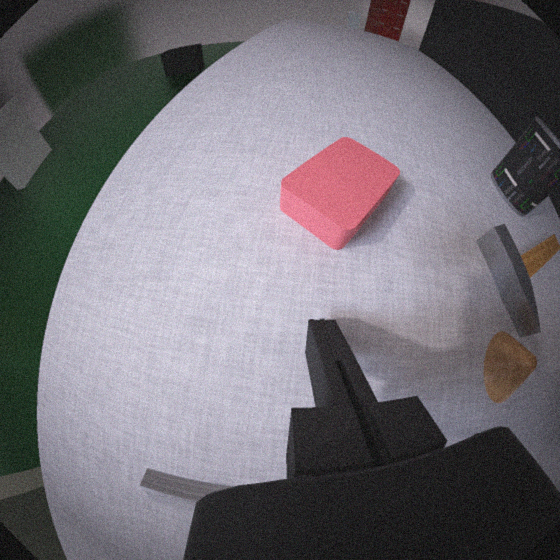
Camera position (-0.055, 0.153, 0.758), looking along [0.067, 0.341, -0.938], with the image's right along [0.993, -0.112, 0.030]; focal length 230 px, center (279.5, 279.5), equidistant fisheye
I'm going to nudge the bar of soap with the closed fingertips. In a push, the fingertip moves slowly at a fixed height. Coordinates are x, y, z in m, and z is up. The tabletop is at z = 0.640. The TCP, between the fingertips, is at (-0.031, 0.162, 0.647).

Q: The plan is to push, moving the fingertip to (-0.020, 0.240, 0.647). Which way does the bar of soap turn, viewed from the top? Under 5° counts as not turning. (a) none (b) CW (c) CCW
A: b

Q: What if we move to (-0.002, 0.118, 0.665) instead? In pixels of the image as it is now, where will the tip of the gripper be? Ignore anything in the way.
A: (401, 416)

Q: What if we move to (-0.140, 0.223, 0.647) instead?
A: (128, 250)
